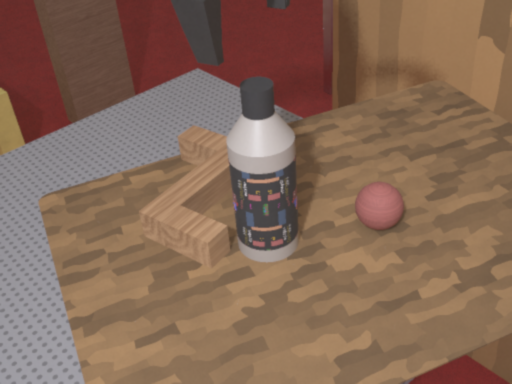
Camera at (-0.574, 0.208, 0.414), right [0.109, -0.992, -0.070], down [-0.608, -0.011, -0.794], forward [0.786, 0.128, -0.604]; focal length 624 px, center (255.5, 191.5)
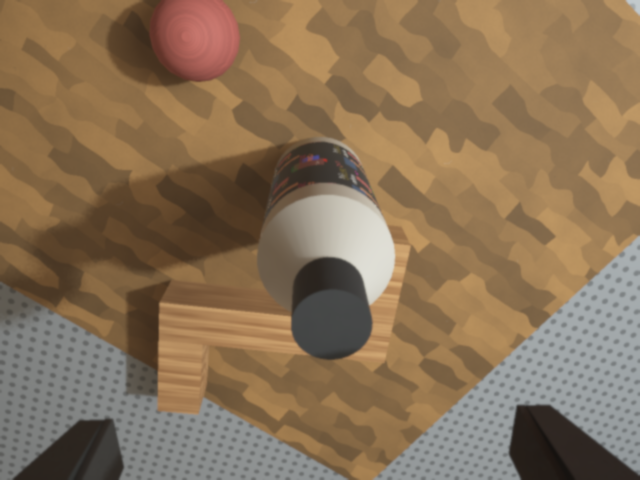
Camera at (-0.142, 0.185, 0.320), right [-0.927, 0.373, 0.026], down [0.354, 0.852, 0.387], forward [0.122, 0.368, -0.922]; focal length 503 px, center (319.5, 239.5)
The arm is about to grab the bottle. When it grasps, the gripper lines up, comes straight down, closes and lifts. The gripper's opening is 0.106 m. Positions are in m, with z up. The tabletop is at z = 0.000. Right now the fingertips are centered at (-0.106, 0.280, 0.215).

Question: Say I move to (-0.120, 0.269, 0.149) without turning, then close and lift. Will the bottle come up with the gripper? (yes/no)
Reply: yes
